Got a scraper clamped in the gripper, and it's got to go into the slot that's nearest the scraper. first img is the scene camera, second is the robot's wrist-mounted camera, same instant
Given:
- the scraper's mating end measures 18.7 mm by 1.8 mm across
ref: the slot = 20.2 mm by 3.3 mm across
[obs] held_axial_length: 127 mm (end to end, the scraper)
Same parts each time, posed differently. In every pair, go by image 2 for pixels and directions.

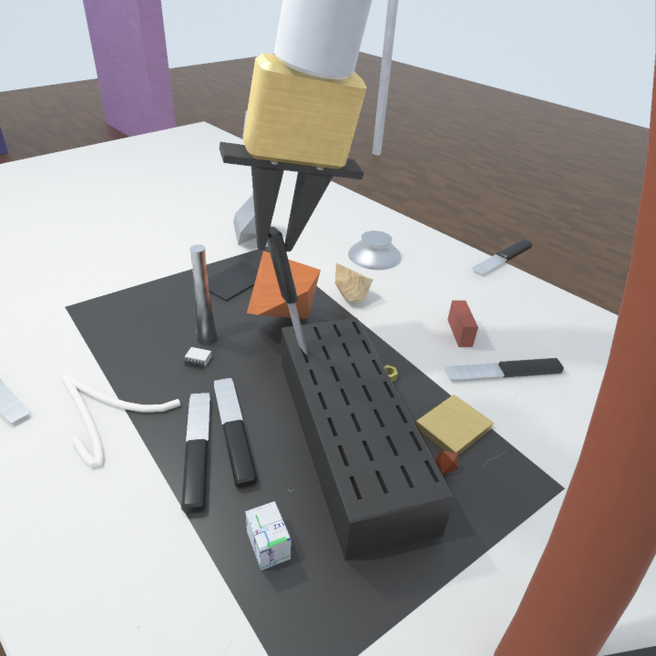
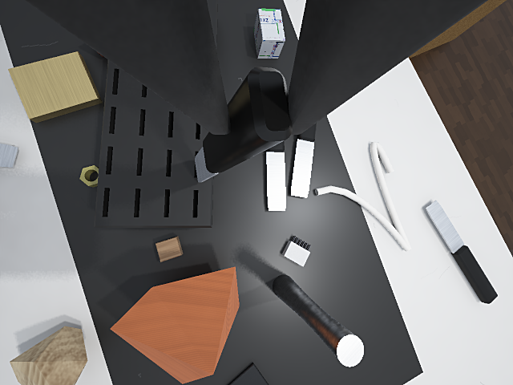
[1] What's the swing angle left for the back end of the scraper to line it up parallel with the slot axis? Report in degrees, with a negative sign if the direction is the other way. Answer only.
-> 12
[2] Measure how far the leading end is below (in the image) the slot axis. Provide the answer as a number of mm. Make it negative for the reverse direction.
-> 5.3
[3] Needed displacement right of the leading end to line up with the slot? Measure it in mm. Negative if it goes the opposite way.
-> -0.3
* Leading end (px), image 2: x=196, y=170

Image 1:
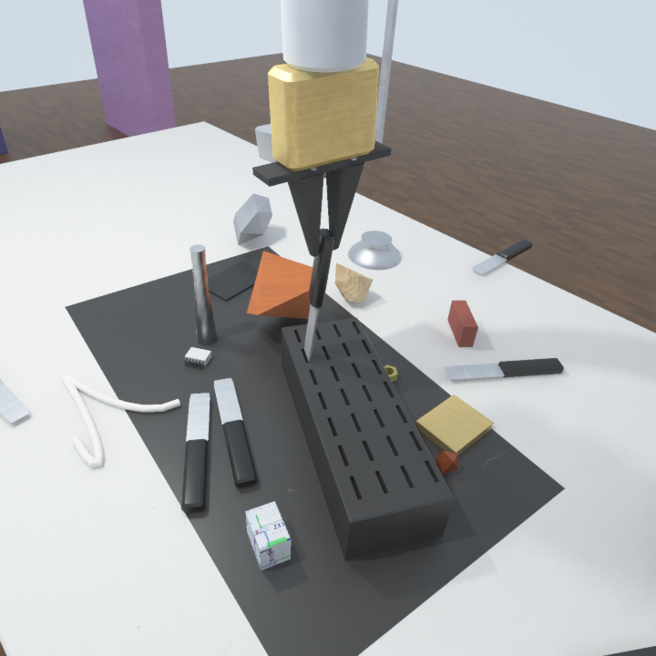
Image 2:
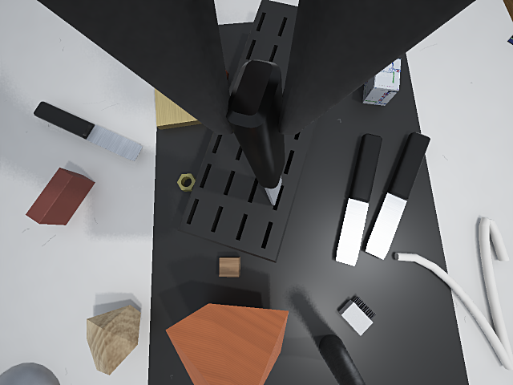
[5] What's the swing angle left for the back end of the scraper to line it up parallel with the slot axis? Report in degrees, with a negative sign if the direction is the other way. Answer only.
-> -5
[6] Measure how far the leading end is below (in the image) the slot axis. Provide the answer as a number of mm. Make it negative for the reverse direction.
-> -1.9
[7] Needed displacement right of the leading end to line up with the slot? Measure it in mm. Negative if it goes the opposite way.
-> 0.8
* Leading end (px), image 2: x=277, y=194

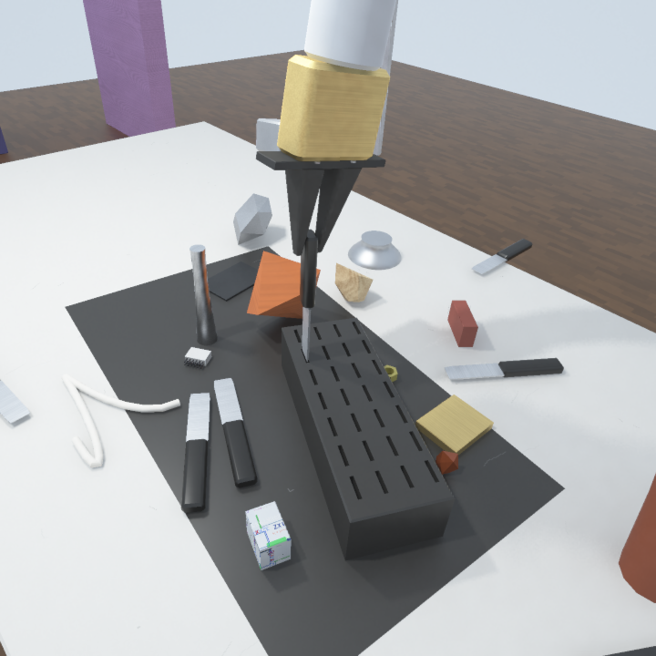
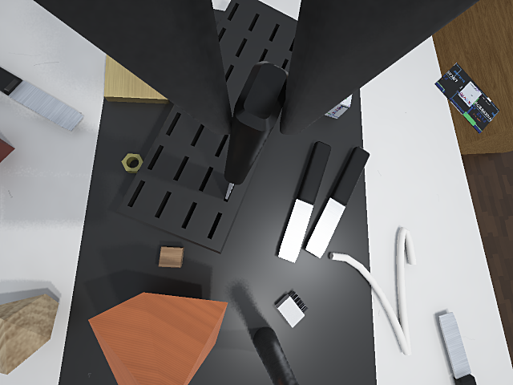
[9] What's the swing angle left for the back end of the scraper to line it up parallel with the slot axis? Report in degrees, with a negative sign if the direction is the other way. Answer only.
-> 0
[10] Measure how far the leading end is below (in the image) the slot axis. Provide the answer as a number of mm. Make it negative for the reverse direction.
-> -0.2
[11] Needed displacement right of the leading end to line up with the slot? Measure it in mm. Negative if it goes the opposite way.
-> -0.1
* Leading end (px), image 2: x=230, y=189
